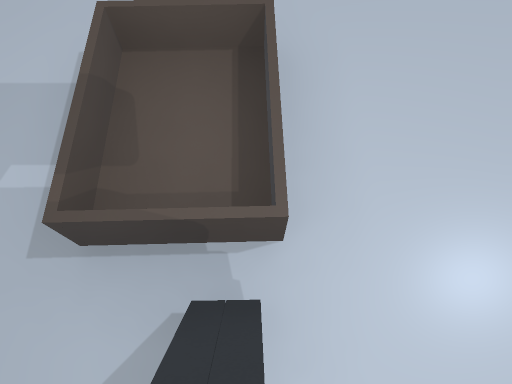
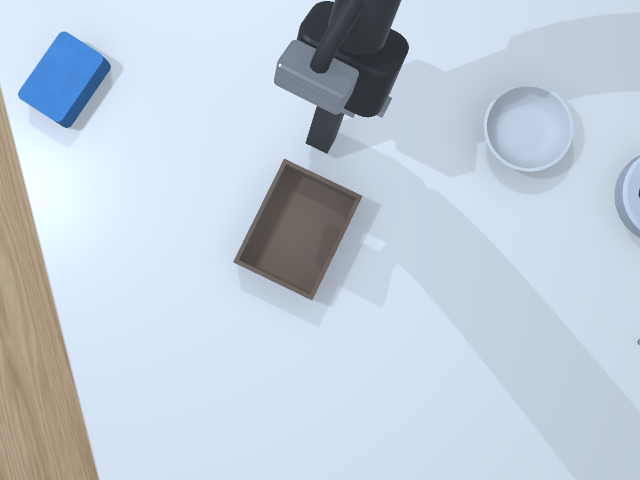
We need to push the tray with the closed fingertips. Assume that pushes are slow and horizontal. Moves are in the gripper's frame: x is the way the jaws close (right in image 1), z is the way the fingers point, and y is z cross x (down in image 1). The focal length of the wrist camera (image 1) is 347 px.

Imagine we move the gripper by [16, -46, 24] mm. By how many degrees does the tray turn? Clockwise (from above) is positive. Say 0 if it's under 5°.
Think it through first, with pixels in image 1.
The push goes from [226, 326] to [268, 187].
In image 1, it goes mostly up.
The center of mass is at [185, 118].
The push's line passes right of the center of mass.
Pushing up, right of the center of mass, turns it counterclockwise.
Answer: -15

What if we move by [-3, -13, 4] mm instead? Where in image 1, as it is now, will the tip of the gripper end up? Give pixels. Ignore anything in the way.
[218, 286]

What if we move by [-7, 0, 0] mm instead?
[205, 327]

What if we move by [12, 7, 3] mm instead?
[262, 342]

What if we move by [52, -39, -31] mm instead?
[429, 223]
